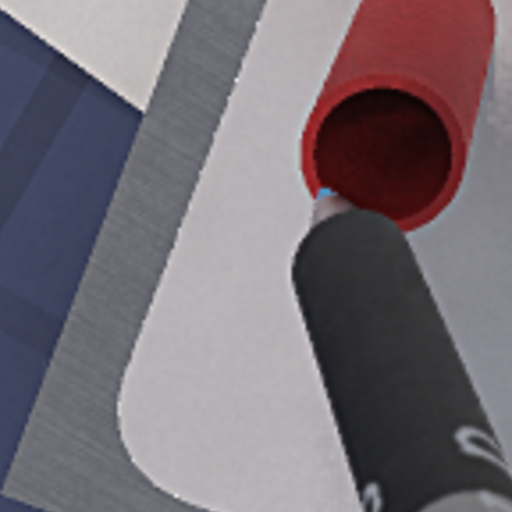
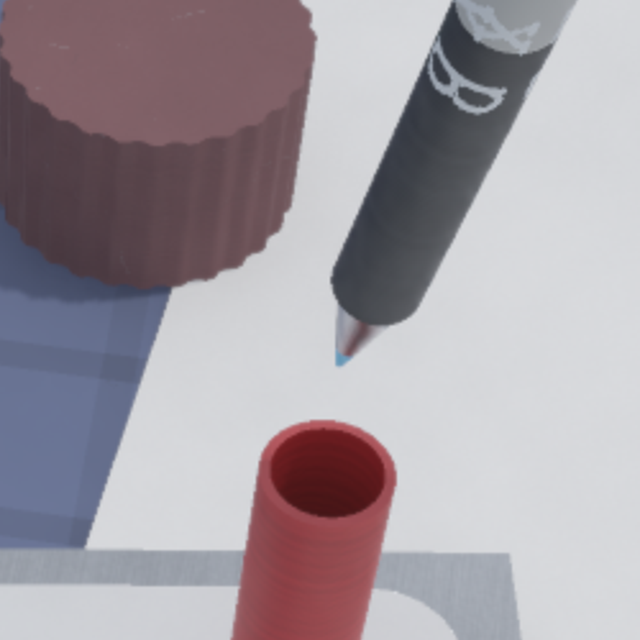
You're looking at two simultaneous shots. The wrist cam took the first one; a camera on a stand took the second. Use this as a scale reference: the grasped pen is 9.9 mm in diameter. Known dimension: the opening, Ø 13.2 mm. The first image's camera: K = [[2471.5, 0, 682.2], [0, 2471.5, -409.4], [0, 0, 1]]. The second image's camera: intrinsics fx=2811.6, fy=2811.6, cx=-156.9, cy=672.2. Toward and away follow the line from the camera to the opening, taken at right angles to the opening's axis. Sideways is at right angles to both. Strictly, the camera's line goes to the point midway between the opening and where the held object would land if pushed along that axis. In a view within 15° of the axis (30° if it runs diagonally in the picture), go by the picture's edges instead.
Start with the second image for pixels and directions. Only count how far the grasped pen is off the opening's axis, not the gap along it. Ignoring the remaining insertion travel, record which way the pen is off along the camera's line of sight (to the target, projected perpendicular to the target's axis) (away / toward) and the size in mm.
Away, 3.8 mm
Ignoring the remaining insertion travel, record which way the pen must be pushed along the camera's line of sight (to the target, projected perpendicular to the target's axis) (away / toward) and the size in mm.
Toward, 3.8 mm
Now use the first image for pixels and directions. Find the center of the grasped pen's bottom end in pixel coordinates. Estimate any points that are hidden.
(323, 193)
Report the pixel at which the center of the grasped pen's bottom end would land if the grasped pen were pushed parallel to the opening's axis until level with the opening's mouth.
(343, 142)
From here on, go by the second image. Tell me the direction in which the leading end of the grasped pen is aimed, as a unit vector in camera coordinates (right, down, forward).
[-0.05, 0.35, 0.93]
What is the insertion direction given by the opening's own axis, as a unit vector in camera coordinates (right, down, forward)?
[0.02, 0.57, 0.82]
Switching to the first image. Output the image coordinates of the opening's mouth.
(382, 155)
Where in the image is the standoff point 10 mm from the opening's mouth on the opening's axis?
(371, 190)
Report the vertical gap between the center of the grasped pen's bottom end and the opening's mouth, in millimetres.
14.4
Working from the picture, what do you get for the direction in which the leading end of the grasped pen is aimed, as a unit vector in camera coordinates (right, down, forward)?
[-0.27, -0.10, 0.96]
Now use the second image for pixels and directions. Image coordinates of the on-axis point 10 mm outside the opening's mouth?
(338, 416)
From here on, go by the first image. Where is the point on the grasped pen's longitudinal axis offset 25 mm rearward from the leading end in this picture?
(364, 299)
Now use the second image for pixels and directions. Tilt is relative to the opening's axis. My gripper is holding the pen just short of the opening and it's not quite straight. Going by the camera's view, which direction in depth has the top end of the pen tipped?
Toward the camera
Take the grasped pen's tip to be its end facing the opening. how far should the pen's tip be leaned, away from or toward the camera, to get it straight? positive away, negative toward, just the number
-12.8°
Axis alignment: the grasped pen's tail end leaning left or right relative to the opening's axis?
Right
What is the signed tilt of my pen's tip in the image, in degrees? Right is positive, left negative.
-7.5°
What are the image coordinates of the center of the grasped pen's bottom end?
(339, 363)
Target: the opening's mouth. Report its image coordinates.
(327, 472)
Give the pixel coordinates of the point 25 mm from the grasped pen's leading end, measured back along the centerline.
(392, 252)
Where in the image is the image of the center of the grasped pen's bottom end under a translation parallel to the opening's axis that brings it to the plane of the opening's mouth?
(323, 445)
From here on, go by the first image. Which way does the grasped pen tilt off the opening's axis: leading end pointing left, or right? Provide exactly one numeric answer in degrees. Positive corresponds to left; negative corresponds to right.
14.1
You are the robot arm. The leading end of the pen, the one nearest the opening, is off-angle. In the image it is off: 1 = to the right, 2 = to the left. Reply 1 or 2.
2
